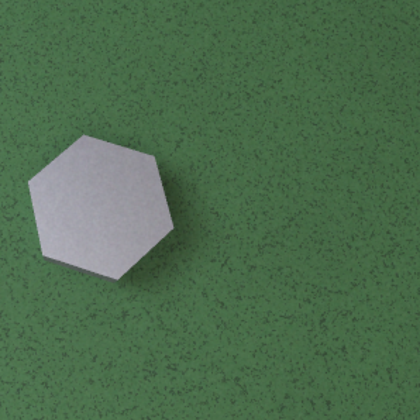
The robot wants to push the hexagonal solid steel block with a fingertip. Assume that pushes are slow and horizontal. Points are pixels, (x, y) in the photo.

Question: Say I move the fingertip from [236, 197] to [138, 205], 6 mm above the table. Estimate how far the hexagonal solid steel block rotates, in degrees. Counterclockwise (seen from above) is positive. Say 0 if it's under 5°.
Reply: 0
